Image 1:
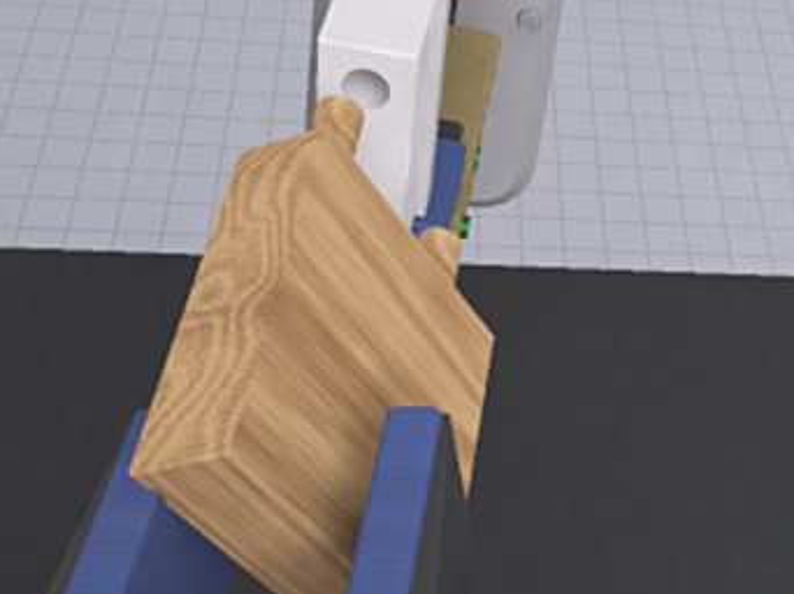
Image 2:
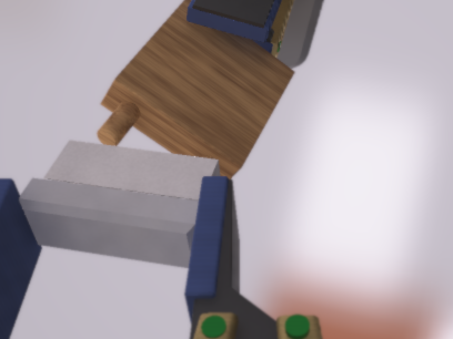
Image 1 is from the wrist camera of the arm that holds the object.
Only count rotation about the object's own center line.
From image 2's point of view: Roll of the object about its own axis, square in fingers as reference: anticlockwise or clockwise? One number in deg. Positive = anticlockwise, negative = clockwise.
-21
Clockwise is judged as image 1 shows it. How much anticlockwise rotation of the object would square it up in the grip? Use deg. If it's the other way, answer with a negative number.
-21
